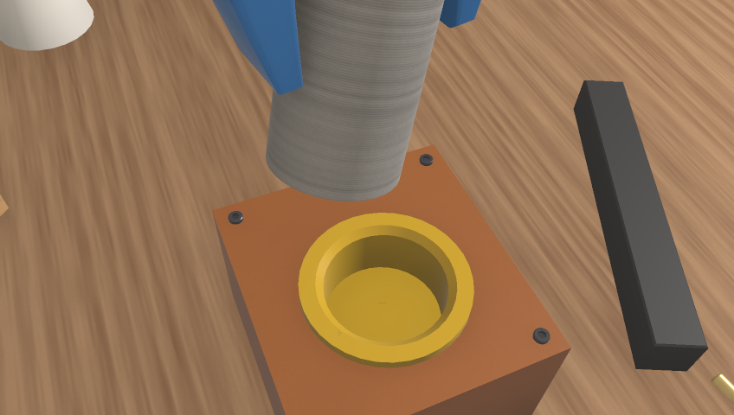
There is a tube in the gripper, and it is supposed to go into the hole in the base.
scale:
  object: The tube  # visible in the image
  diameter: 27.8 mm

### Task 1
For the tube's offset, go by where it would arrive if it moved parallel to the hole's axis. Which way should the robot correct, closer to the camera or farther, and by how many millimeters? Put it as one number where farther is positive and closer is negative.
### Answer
+1 mm

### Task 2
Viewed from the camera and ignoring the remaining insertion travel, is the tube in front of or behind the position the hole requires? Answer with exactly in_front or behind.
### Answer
in_front

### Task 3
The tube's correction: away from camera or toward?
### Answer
Away from the camera.

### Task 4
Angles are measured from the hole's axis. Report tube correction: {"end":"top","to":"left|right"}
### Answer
{"end":"top","to":"left"}

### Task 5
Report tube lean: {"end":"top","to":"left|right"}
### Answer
{"end":"top","to":"right"}

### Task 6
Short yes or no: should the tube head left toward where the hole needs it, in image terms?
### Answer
No

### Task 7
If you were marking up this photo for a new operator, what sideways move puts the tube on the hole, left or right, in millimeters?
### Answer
Right, 13 mm

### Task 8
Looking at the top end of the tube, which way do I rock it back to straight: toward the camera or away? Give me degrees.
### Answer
Toward the camera, 17°

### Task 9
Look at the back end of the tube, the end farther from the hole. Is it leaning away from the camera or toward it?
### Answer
Away
